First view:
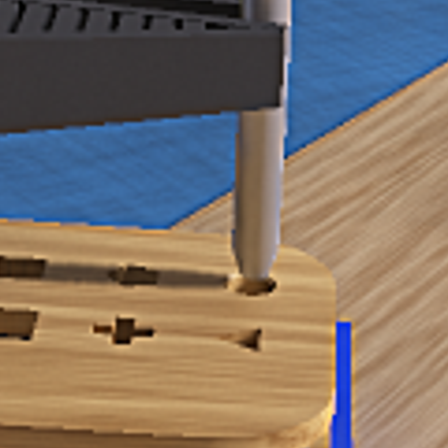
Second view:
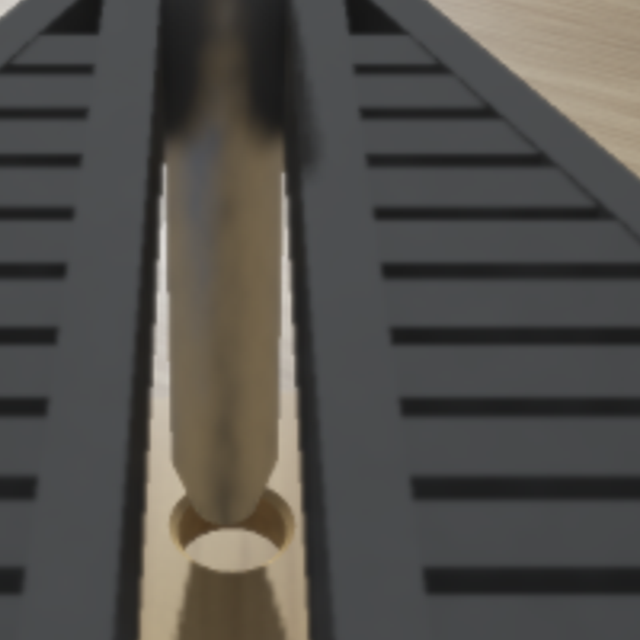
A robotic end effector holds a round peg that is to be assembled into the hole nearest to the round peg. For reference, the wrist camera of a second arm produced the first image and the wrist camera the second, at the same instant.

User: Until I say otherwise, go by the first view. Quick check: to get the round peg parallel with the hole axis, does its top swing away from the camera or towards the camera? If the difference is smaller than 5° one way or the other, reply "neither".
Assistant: neither
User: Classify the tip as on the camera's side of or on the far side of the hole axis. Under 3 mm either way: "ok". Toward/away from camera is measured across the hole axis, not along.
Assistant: ok
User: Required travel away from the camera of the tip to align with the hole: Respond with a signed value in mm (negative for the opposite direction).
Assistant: -0.5
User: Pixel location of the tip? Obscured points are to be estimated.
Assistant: (254, 273)
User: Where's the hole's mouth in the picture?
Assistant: (249, 283)
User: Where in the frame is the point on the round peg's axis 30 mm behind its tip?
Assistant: (262, 77)
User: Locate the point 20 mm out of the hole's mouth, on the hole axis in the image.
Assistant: (255, 155)
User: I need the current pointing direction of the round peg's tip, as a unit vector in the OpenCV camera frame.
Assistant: [-0.09, 0.85, 0.52]
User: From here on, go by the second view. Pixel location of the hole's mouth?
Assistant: (231, 524)
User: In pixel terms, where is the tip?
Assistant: (224, 500)
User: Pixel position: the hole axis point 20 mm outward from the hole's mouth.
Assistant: (232, 276)
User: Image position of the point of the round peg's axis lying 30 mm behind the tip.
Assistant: (224, 106)
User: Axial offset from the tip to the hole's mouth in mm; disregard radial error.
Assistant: 1.4 mm
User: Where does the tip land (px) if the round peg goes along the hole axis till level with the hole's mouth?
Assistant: (224, 516)
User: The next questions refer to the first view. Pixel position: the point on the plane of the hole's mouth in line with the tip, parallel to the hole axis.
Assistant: (253, 282)
